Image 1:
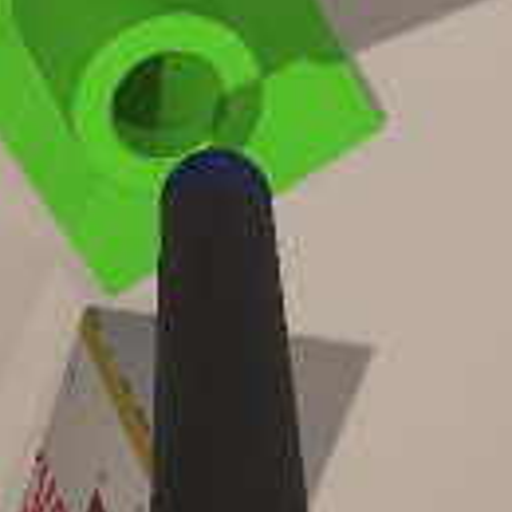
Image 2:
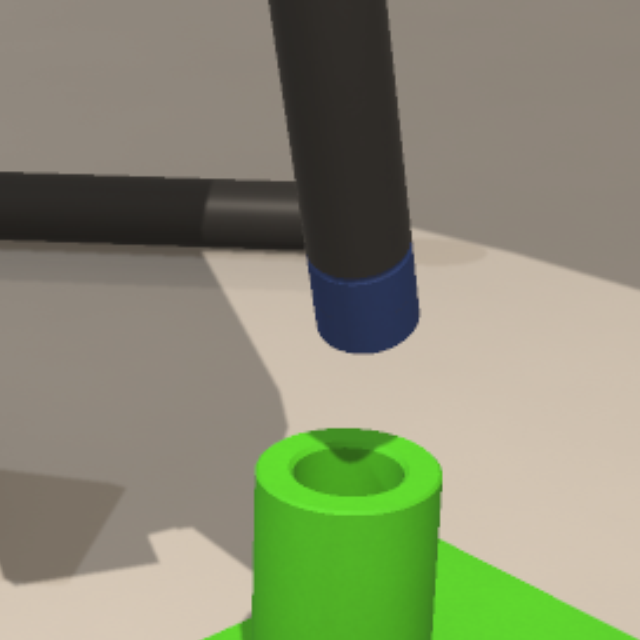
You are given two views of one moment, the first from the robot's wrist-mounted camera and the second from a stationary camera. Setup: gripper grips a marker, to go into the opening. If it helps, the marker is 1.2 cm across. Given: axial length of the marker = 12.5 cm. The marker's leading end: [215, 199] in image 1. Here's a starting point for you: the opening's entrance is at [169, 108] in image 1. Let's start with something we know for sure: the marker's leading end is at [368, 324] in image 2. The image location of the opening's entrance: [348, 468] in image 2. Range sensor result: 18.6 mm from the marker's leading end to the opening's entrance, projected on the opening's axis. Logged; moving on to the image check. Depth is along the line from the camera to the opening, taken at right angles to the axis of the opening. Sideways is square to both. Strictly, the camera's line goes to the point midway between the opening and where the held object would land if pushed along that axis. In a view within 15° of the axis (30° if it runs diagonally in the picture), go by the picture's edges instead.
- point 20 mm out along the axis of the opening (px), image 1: [221, 193]
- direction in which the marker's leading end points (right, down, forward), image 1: [-0.01, -0.44, 0.90]
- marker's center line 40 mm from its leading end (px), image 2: [332, 40]
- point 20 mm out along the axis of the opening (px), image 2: [355, 313]
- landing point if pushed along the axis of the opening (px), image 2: [361, 467]
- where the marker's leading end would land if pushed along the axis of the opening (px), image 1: [168, 120]
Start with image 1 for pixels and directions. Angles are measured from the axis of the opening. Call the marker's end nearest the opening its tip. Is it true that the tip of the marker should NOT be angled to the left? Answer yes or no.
no
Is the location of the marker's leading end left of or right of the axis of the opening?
left
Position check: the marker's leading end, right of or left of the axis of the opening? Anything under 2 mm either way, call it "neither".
neither
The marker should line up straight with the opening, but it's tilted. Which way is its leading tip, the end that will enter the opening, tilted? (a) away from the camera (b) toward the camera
a
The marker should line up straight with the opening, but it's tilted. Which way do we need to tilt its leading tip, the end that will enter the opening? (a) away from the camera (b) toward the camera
b
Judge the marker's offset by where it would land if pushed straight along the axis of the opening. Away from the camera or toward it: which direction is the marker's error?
Away from the camera.
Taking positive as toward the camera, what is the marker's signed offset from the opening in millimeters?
-1 mm
